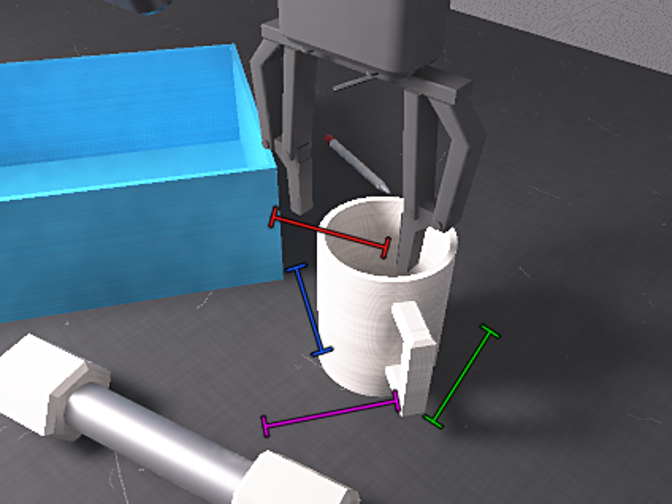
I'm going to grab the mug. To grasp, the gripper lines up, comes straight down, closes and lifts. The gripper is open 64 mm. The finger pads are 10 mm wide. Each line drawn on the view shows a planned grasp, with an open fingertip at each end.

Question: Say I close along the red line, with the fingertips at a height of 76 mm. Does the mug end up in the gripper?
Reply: Yes
